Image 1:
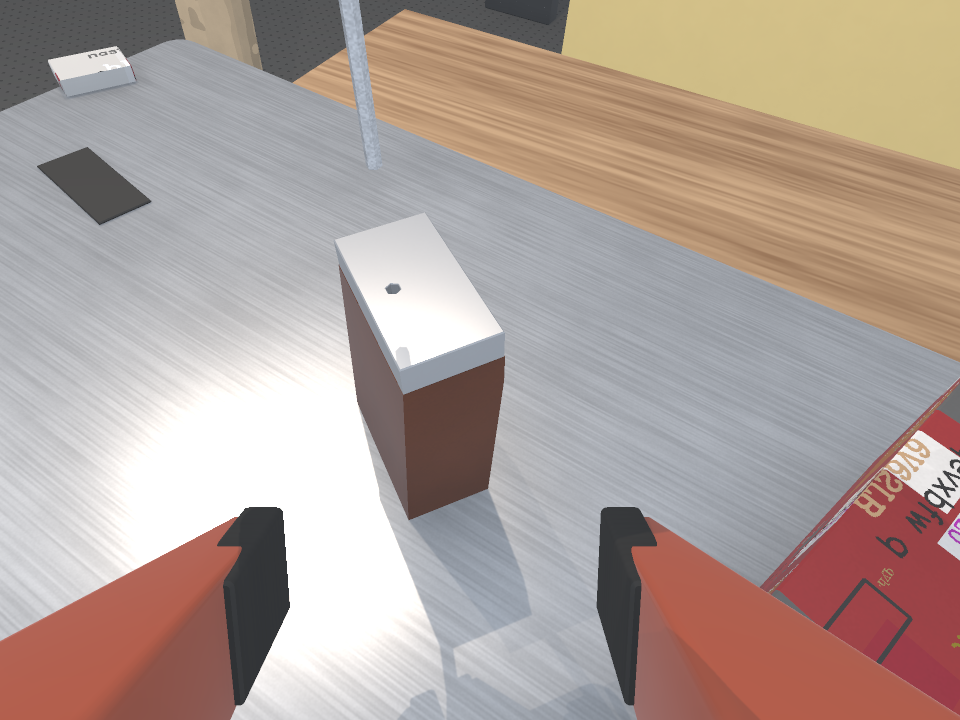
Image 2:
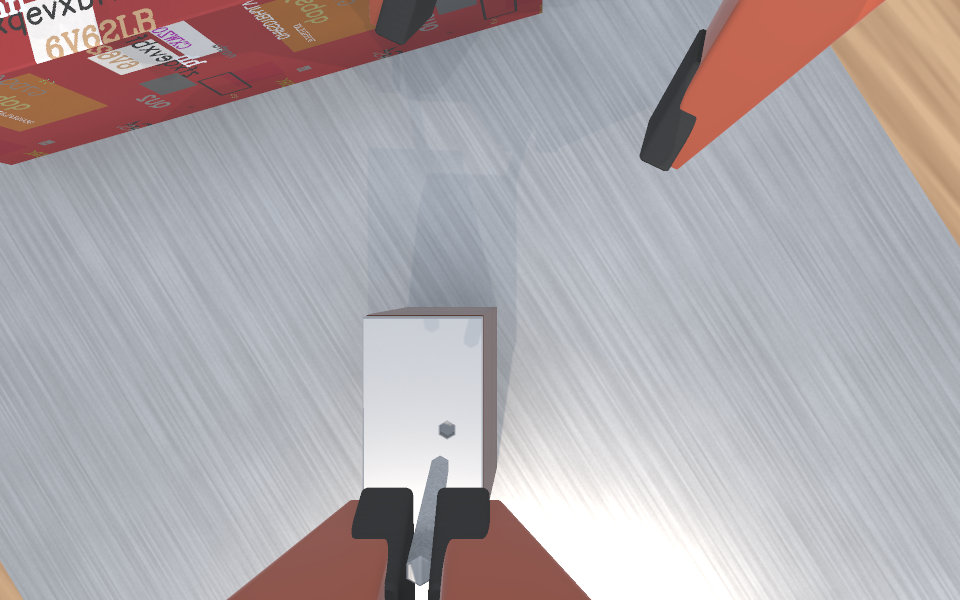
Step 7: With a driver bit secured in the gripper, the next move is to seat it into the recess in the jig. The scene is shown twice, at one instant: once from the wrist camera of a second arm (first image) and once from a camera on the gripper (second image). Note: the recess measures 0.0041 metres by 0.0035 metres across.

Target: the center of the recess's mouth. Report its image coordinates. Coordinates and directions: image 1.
(393, 288)
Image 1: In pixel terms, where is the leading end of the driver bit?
(374, 166)
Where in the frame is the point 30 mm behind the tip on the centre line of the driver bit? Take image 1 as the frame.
(352, 26)
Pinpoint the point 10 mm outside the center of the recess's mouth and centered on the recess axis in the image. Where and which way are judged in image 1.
(388, 260)
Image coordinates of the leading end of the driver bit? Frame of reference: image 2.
(440, 464)
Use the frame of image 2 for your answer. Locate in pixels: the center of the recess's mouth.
(447, 430)
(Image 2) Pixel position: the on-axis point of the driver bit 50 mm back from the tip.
(424, 547)
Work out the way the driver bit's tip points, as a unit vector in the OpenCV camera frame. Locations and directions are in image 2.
[0.00, -0.02, 1.00]
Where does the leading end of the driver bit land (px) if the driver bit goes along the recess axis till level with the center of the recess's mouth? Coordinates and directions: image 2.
(446, 430)
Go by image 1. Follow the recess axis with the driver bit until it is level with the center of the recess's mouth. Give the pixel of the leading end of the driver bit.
(393, 288)
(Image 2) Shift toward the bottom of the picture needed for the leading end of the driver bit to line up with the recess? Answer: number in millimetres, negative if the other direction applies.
0.0
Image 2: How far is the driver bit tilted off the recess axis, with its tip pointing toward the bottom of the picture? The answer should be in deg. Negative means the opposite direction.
0
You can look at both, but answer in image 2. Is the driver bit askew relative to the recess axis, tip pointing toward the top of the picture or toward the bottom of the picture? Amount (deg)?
0°
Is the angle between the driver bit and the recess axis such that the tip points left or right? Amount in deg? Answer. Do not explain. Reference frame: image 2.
0°
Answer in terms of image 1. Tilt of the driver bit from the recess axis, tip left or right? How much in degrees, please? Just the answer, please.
0°
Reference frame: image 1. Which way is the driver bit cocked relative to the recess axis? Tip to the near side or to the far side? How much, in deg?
0°
